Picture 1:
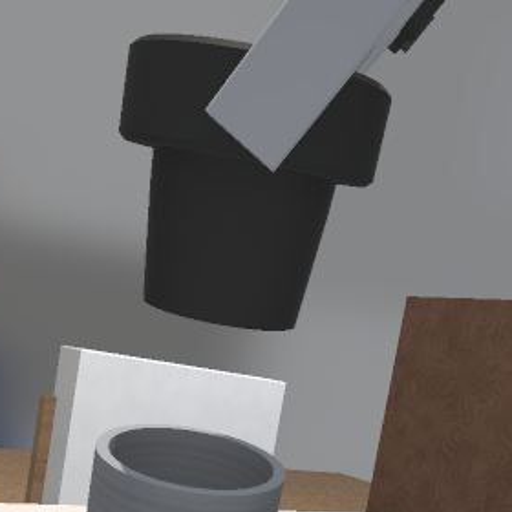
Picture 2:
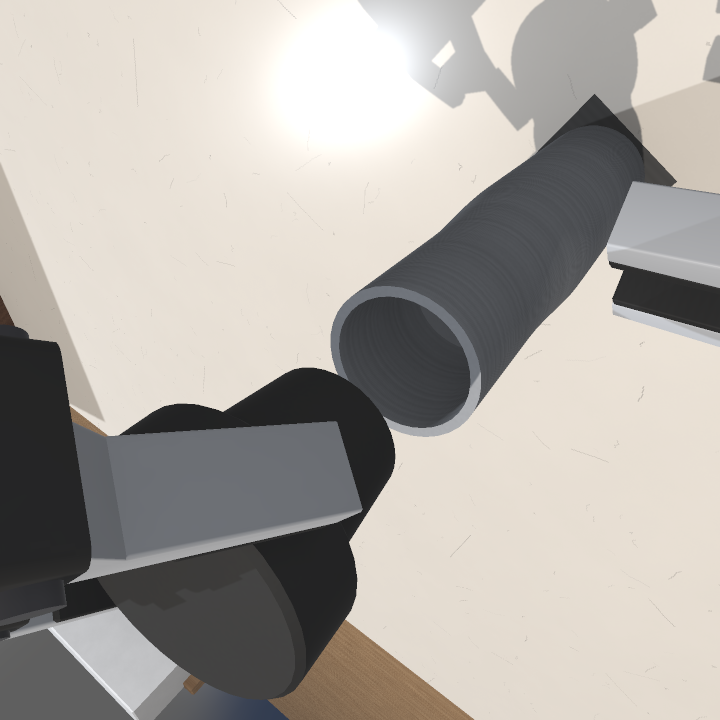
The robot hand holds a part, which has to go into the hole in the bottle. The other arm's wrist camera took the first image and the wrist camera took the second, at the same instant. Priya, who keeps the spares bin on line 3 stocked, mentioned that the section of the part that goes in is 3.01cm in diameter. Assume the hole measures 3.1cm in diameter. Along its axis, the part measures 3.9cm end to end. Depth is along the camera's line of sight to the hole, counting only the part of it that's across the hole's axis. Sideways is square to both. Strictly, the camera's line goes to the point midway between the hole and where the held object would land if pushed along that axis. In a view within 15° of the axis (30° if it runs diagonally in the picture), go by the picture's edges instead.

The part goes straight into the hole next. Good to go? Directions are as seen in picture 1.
Yes. It's lined up and straight, so guide it straight in.

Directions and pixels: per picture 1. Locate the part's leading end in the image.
(219, 311)

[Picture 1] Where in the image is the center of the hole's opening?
(192, 456)

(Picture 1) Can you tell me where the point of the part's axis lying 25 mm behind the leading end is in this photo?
(246, 161)

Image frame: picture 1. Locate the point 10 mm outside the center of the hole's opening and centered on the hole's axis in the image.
(201, 404)

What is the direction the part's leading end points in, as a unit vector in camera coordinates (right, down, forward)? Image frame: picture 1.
[-0.18, 0.93, 0.31]

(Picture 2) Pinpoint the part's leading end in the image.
(329, 433)

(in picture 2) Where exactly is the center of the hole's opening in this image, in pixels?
(401, 365)

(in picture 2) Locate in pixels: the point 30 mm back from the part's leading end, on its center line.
(217, 543)

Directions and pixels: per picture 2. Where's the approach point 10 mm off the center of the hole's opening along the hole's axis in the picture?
(377, 388)

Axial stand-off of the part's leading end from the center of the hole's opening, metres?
0.0272 m

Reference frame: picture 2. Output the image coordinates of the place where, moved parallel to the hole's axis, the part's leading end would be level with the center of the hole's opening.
(399, 364)

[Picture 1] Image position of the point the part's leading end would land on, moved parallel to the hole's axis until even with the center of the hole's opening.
(193, 455)

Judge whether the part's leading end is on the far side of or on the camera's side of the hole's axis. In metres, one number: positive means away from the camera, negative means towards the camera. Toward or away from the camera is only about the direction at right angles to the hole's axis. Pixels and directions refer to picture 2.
0.0002
